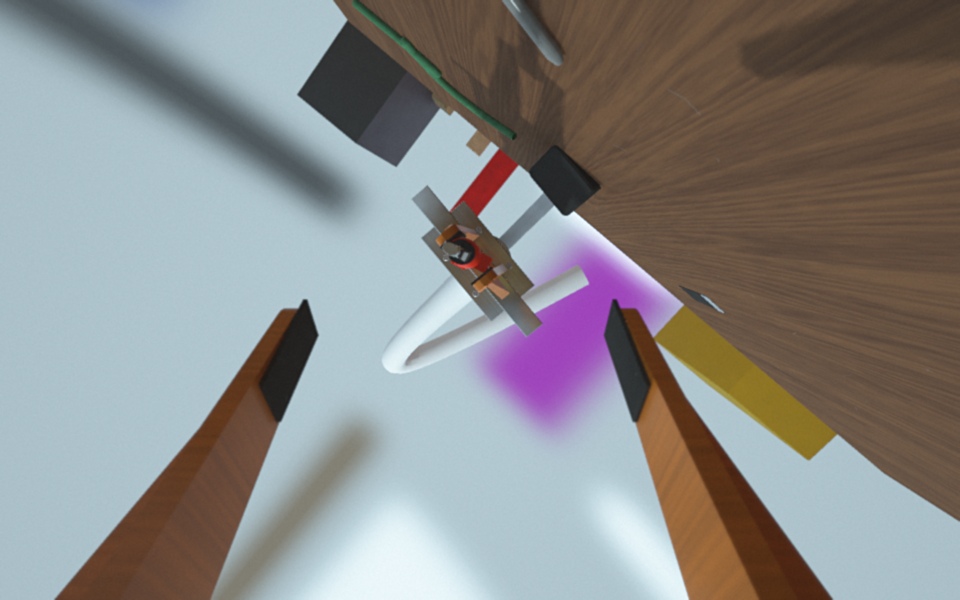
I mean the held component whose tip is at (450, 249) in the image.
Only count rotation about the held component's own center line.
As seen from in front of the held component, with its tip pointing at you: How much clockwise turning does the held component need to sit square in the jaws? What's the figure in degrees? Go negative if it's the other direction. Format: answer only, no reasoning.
21

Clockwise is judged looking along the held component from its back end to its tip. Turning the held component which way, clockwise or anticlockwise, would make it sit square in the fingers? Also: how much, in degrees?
21 deg anticlockwise

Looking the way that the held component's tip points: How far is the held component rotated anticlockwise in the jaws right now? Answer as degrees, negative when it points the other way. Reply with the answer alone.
-21
